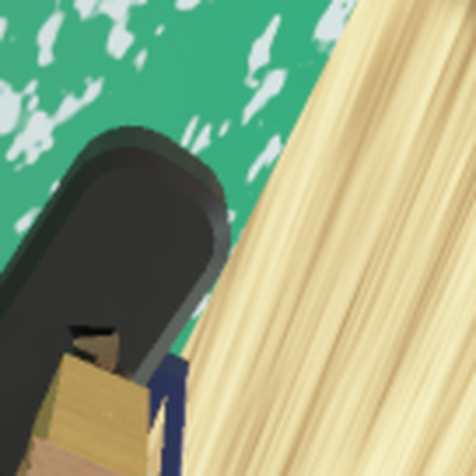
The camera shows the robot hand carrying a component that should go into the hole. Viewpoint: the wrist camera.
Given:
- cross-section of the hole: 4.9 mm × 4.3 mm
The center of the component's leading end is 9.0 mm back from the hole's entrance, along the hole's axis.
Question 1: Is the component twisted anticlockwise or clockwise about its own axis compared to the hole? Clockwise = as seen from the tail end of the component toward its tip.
Anticlockwise
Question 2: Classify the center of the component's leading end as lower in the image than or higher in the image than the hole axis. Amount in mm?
Higher, 1.4 mm
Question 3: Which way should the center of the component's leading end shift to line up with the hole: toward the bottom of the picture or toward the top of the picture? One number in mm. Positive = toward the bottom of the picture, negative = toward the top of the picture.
1.4
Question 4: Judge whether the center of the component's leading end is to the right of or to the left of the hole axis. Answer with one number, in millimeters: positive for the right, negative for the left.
1.0
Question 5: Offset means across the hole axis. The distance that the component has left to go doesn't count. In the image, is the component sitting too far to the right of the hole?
Yes
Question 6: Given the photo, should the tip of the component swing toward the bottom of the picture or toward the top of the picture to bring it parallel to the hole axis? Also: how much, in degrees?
Up, 3 deg
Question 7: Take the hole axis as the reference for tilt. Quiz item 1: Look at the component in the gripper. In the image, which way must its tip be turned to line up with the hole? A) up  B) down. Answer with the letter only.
A
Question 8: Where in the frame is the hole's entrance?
[90, 340]
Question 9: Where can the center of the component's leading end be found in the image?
[98, 349]
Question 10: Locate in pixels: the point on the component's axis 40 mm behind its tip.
[86, 449]
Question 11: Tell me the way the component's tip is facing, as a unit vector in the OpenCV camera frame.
[0.00, -0.30, 0.95]
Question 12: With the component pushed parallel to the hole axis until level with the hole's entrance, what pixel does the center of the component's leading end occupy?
[100, 327]
